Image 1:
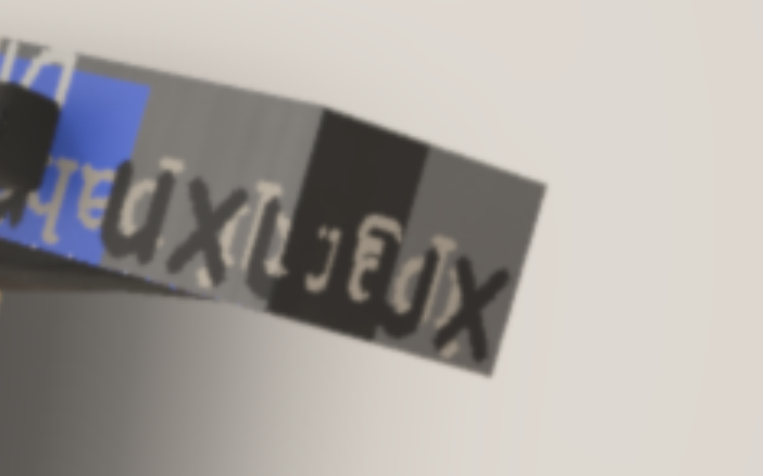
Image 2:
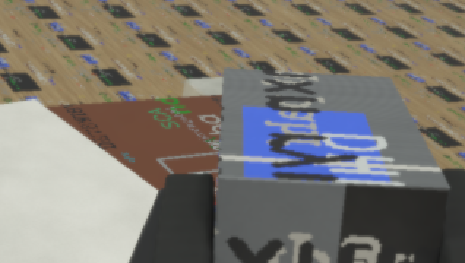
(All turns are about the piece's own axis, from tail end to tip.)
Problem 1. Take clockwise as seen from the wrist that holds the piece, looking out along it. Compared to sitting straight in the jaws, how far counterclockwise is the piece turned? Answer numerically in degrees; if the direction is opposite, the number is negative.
-5
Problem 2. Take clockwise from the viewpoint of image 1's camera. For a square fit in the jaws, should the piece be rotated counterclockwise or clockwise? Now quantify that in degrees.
Clockwise, 5°
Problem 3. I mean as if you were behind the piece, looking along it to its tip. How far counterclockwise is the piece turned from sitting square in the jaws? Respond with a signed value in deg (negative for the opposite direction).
-5
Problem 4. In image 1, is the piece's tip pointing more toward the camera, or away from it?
Toward
